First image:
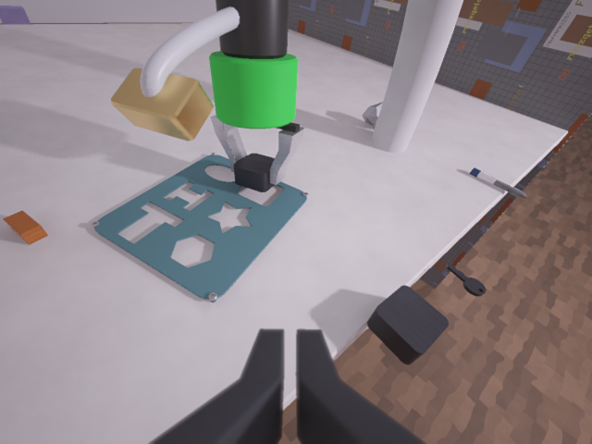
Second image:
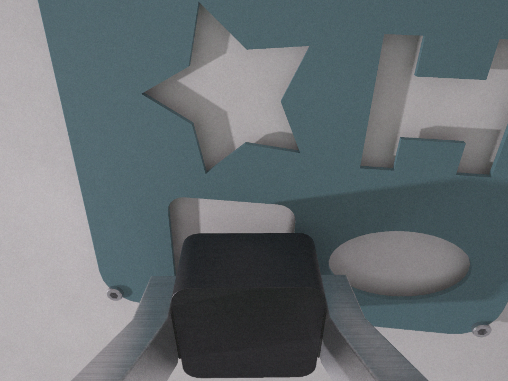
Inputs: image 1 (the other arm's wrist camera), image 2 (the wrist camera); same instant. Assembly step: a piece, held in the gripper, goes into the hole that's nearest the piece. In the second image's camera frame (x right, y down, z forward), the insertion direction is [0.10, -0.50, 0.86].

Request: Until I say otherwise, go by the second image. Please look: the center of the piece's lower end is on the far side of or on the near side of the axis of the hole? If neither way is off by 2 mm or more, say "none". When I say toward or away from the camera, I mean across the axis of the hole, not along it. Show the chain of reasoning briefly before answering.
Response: The second image: leading end at (249, 280), hole at (231, 252)
The first image: leading end at (258, 180), hole at (261, 190)
Let g be the gap along the axis, d the offset away from the second image's camera, and s the offset to the right in the second image
s ≈ 8.4 mm
In the second image it looks 8.0 mm out along the axis: 0.64 g + 0.76 d - 0.03 s = 8.0
In the first image it looks -3.9 mm across the axis (right is positive): 0.64 d - 0.76 s = -3.9
Solving: g = 8.3 mm, d = 3.9 mm
=> Far side

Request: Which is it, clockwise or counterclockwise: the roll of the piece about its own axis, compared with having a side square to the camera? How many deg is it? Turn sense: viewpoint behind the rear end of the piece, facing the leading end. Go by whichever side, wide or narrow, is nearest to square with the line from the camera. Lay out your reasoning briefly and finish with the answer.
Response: Across its leading end, its midline runs from (187, 280) to (310, 279)
Square to the camera, that would run from (187, 280) to (310, 280)
So it's rolled about 0°
=> 0 deg

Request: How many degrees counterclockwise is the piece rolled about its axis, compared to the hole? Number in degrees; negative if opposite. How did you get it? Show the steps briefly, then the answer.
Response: Across its leading end, its midline runs from (187, 280) to (310, 279)
Matched to the hole, that would run from (187, 279) to (310, 280)
So it's rolled about 1° counterclockwise
=> 1

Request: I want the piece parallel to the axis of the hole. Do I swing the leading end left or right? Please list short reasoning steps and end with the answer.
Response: Leading end at (249, 280)
20 mm back along its center line: (249, 327)
If it were straight, that would be at (241, 324)
The difference has a component of 7.9 px right
At about 3.19 px/mm, that's 7.9 / 3.19 = 2.5 mm
Its rear end leans asin(2.5 / 20) = 7° that way, so its leading end points left
=> Right

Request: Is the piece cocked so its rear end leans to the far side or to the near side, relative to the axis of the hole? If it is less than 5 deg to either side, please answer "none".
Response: none

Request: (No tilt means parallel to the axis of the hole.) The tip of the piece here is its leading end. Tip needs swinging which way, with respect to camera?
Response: Away from the camera.
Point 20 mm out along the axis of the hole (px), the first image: (262, 176)
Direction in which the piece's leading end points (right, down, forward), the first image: [-0.04, 0.78, 0.62]
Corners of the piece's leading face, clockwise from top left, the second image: (180, 233), (316, 232), (306, 319), (192, 320)
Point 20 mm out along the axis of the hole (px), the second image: (221, 291)
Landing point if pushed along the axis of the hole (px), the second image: (251, 265)
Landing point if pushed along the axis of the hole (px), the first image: (258, 186)

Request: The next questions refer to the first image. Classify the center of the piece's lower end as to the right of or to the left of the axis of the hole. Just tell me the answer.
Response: Left

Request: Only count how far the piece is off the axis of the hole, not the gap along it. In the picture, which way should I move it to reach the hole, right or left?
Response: right
